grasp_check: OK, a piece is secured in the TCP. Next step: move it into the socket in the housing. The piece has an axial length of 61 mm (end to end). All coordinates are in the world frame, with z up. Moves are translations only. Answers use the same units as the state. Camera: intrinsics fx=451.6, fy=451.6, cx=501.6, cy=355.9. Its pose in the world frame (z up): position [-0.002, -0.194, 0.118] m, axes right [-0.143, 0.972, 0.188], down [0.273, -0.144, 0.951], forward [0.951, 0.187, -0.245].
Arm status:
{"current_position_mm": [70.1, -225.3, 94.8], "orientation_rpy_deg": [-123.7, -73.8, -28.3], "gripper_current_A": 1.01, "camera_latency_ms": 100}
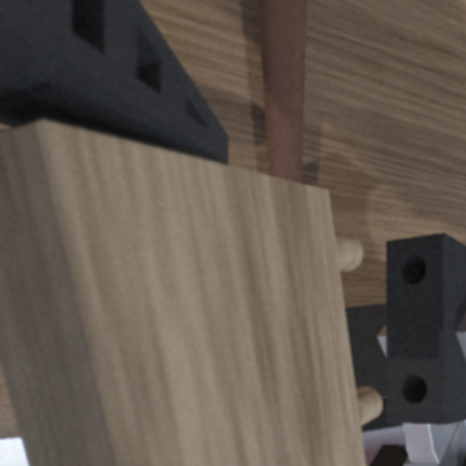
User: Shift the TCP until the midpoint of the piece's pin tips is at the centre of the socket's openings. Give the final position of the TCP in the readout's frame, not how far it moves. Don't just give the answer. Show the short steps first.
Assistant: Now at [70.1, -225.3, 94.8]
Move by [25.5, 13.0, -7.1]
x: 70.1 + 25.5 = 95.6
y: -225.3 + 13.0 = -212.3
z: 94.8 - 7.1 = 87.7
=> [95.6, -212.3, 87.7]
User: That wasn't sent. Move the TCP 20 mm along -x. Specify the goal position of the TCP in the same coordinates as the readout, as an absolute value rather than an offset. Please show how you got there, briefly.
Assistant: Now at [70.1, -225.3, 94.8]
Move by [-20.0, 0.0, 0.0]
x: 70.1 - 20.0 = 50.1
y: -225.3 + 0.0 = -225.3
z: 94.8 + 0.0 = 94.8
=> [50.1, -225.3, 94.8]
